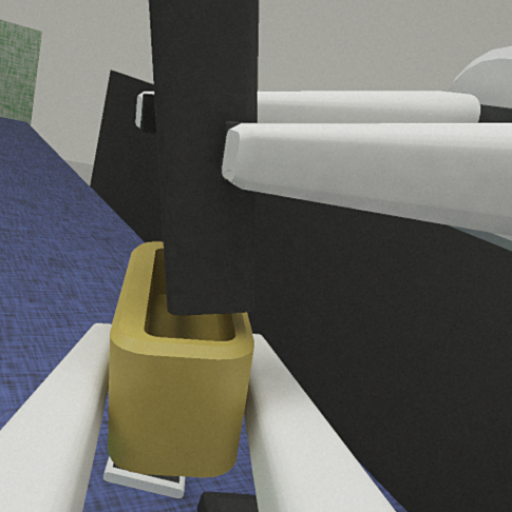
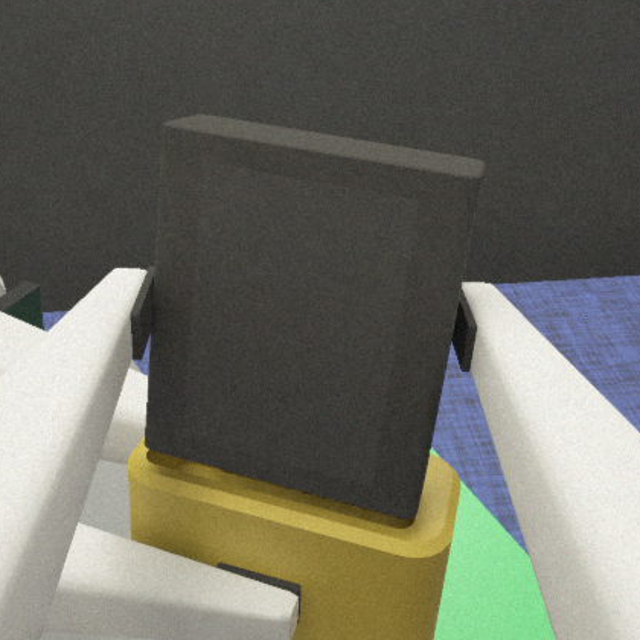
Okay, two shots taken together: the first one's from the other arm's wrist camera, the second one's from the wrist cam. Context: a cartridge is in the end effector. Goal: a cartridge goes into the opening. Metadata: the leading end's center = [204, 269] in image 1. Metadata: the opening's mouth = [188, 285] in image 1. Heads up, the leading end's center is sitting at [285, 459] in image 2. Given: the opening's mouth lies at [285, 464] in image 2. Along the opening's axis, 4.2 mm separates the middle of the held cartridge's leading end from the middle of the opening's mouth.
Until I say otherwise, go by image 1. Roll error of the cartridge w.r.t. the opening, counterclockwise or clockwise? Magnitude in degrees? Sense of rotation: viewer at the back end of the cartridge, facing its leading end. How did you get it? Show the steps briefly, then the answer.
Across its leading end, its midline runs from [168, 270] to [239, 267]
Matched to the opening, that would run from [168, 270] to [240, 267]
So it's rolled about 1° counterclockwise
=> Counterclockwise, 1°
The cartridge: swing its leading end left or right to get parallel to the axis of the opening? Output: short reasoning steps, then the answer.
Leading end at [204, 269]
50 mm back along its center line: [197, 30]
If it were straight, that would be at [228, 31]
The difference has a component of 30.7 px left
At about 5.06 px/mm, that's 30.7 / 5.06 = 6.1 mm
Its back end leans asin(6.1 / 50) = 7° that way, so its leading end points right
=> Left
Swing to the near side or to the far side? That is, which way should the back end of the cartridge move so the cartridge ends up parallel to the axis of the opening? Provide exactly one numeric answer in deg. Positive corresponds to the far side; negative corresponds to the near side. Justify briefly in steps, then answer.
If it were straight, the cartridge would be seen about 70° from end-on
It's seen about 71° from end-on
Its back end leans 71 - 70 = 1° to the far side, so its leading end points to the near side
=> -1
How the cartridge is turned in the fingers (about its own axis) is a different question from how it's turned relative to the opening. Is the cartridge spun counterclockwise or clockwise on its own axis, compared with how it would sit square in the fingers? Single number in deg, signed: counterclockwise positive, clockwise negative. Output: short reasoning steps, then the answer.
Across its leading end, its midline runs from [168, 270] to [239, 267]
Square in the fingers, that would run from [169, 274] to [237, 264]
So it's rolled about 17° clockwise
=> -17
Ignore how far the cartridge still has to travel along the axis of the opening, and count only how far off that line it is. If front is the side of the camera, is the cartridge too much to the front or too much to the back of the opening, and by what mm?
Too much to the back, 1.2 mm.
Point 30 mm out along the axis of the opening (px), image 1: [200, 157]
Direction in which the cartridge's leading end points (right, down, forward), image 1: [0.04, 0.91, 0.41]
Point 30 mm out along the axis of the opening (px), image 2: [293, 334]
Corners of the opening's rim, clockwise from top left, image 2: [181, 408], [427, 468], [411, 532], [139, 460]
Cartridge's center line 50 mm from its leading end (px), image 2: [316, 210]
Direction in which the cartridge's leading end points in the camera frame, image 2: [-0.12, 0.95, 0.30]
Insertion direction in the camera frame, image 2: [-0.07, 0.91, 0.40]
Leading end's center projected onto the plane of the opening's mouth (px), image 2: [284, 476]
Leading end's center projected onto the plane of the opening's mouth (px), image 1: [202, 285]
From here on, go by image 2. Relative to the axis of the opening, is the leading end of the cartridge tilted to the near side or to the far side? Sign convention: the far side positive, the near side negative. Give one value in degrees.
-6
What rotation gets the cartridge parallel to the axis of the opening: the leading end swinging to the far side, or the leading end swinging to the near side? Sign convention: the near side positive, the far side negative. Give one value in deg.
-6
